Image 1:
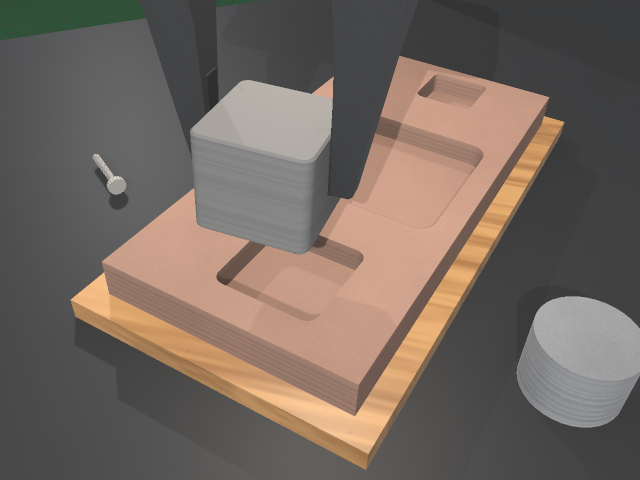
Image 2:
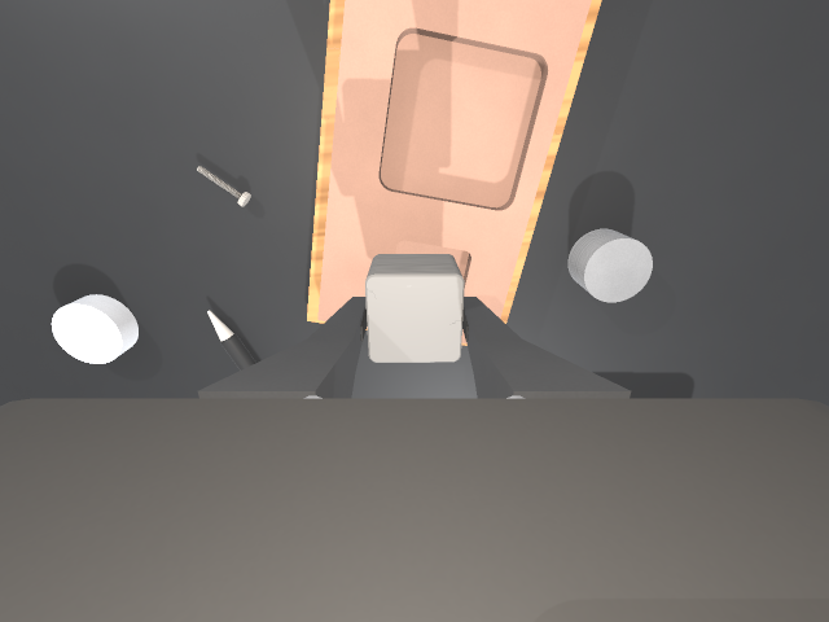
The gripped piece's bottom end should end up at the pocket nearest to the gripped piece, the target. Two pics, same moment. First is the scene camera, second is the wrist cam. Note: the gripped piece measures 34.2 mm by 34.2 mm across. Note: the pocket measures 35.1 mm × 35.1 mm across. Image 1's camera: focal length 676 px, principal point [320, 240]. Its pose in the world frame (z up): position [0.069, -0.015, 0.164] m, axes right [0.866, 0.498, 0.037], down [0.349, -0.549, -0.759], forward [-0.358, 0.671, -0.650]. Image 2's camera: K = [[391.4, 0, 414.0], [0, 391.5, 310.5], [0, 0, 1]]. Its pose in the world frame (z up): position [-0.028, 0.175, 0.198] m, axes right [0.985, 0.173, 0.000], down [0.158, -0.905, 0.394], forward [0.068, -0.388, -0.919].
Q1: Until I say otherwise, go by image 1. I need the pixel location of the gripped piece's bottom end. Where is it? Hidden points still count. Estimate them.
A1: [272, 207]
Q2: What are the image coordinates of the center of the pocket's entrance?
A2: [291, 266]
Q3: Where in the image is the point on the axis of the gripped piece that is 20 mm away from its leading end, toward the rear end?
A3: [273, 149]
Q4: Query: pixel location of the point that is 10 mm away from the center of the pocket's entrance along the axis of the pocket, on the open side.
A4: [291, 241]
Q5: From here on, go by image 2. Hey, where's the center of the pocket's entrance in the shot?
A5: [428, 281]
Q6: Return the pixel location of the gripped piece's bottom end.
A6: [413, 292]
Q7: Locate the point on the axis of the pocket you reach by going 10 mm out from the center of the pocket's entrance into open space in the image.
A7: [429, 288]
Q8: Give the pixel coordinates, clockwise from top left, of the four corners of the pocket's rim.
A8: [397, 239], [473, 252], [456, 320], [386, 309]
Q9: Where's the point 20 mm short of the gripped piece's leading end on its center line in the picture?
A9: [414, 310]
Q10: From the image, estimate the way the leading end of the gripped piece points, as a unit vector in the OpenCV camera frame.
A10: [-0.01, -0.37, 0.93]
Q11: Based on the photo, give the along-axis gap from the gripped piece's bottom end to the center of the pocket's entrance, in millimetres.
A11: 19.5 mm
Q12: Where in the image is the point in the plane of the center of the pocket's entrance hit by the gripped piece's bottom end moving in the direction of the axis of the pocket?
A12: [413, 278]
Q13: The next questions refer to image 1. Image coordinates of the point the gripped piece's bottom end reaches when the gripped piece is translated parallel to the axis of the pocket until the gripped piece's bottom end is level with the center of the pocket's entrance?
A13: [272, 257]
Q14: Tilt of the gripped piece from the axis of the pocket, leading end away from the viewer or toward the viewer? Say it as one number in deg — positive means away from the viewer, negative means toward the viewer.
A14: -1
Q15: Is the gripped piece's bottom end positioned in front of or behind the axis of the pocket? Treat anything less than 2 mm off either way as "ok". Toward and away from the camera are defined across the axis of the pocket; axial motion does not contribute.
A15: behind
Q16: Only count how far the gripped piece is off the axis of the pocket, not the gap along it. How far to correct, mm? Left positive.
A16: -5.8 mm
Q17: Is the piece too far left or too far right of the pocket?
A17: left
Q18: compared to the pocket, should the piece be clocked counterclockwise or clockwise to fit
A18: clockwise
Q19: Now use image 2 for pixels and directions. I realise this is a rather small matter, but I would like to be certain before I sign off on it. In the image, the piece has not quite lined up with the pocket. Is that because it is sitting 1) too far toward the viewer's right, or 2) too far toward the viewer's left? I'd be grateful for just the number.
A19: 2
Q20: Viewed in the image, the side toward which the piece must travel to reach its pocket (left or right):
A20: Right
